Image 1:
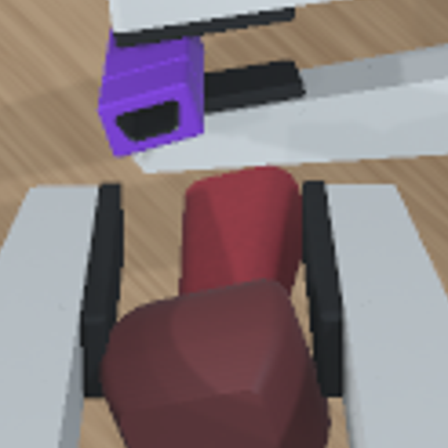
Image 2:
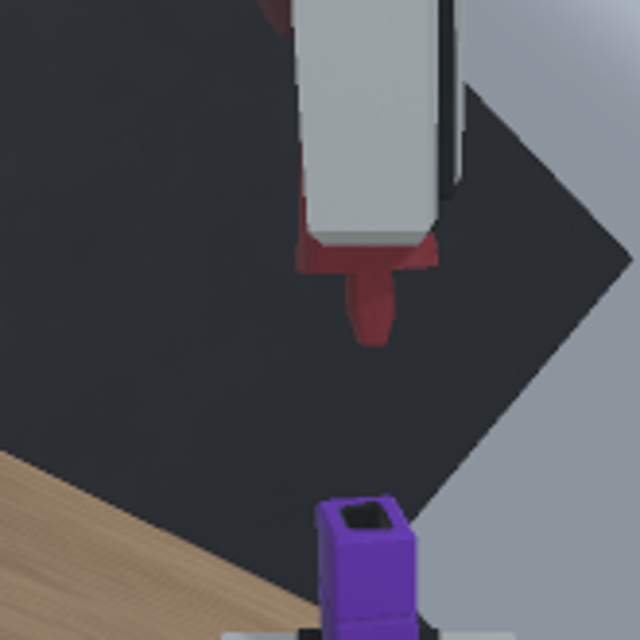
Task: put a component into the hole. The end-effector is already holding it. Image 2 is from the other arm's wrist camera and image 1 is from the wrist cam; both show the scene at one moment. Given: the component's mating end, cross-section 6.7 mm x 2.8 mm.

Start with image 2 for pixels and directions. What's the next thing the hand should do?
Swing the component's back end 2° right and 7° closer to the camera, pivoting on its tip. Shift the component 1 mm left and 12 mm farther from the camera. Then push it straight in.

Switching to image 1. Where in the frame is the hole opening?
[150, 122]

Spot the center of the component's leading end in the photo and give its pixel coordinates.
[252, 181]

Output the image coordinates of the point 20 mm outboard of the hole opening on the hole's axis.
[142, 212]

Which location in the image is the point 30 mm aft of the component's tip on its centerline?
[218, 377]

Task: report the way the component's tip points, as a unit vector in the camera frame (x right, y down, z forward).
[0.12, -0.34, 0.93]

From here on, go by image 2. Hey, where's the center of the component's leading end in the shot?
[371, 343]

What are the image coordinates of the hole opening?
[364, 516]

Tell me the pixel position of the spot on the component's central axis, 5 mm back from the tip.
[367, 279]

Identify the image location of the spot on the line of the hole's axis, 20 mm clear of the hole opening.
[359, 289]

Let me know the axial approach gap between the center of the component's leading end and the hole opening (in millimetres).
18 mm

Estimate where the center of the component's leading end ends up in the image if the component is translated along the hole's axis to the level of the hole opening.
[375, 564]

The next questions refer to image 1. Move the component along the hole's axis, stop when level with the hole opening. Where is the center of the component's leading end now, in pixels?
[248, 103]
